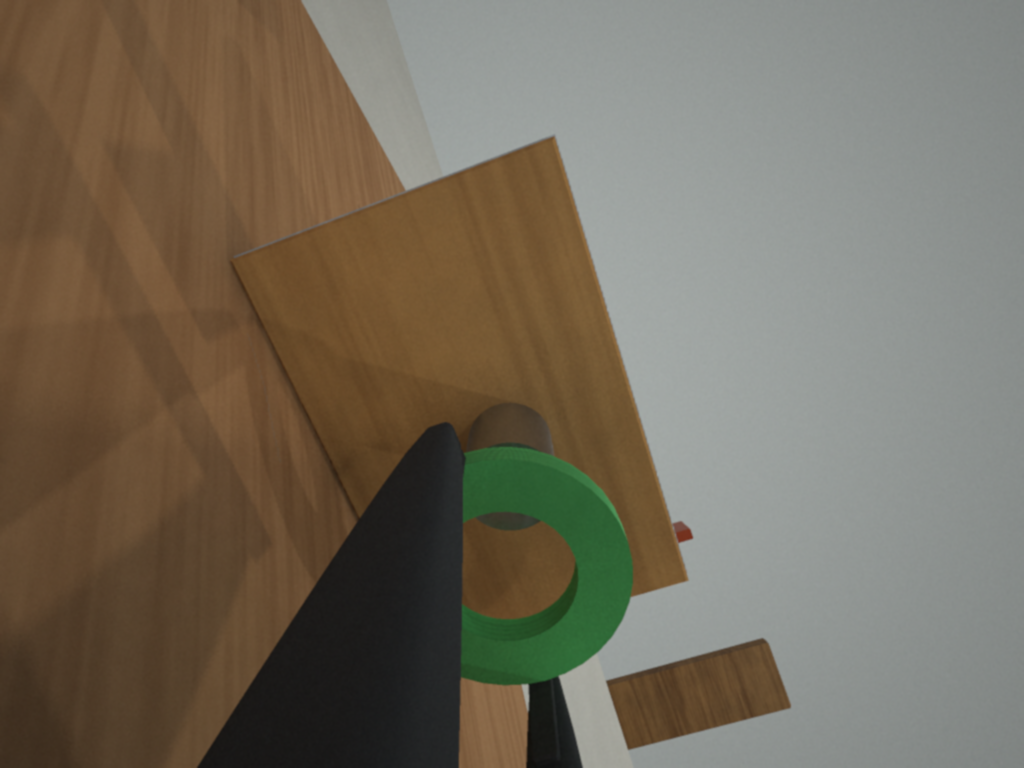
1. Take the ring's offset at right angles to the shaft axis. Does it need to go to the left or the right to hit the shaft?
right
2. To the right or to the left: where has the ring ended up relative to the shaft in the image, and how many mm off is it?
To the left, 0.9 mm
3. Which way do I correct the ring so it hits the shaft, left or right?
right
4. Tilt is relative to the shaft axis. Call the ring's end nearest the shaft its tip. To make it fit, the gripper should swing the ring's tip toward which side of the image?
Left
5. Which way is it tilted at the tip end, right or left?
right
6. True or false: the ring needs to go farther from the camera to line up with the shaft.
False
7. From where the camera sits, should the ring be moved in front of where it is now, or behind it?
in front
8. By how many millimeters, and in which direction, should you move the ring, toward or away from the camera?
11.2 mm toward the camera
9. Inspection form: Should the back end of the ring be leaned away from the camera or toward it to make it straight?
The back end should be leaned 4° away from the camera.
